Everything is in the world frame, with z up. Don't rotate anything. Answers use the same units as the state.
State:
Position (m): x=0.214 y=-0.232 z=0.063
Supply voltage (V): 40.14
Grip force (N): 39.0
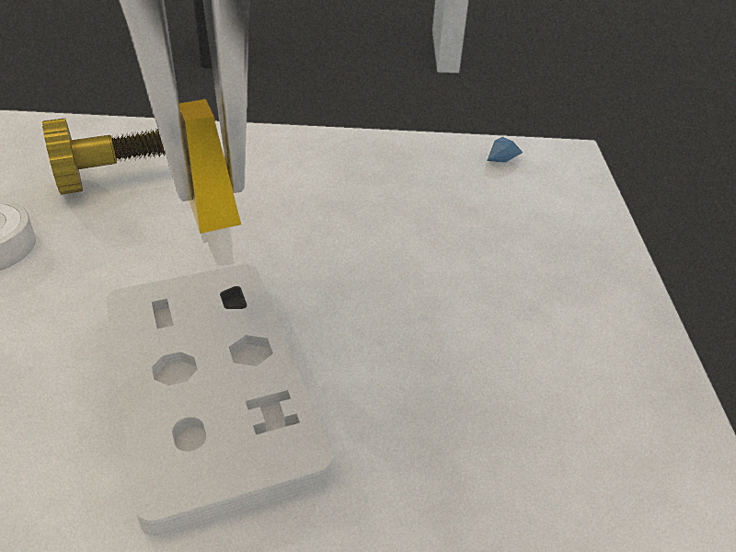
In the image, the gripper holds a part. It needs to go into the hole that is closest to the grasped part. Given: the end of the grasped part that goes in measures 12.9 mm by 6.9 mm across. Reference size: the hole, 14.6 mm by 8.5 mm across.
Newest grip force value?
39.0 N
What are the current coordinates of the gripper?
x=0.214 y=-0.232 z=0.063
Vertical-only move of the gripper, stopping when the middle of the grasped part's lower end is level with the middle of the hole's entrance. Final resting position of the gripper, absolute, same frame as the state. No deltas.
x=0.214 y=-0.232 z=0.040
